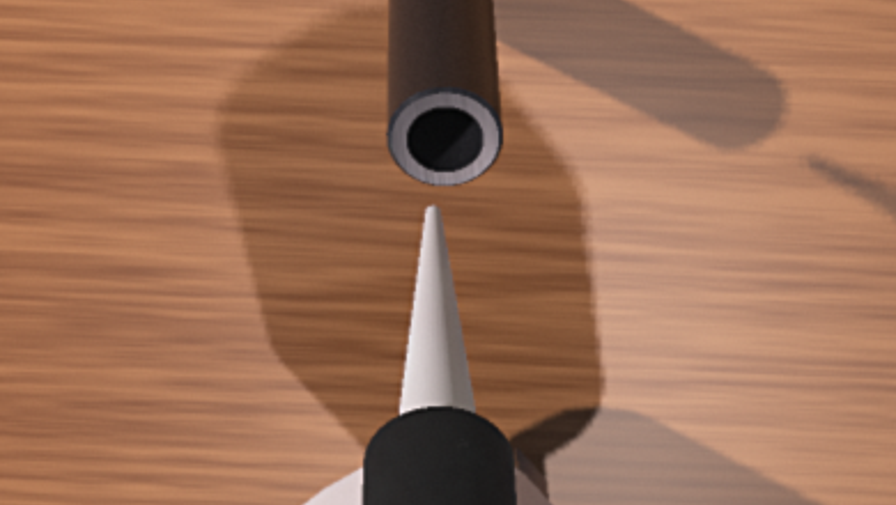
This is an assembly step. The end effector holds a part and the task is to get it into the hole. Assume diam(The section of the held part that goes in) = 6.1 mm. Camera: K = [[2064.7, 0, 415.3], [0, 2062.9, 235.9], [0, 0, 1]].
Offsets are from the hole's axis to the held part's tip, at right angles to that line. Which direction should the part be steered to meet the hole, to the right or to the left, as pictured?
It should be steered to the right.
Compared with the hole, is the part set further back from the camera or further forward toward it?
Further back
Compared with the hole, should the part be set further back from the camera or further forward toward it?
Further forward
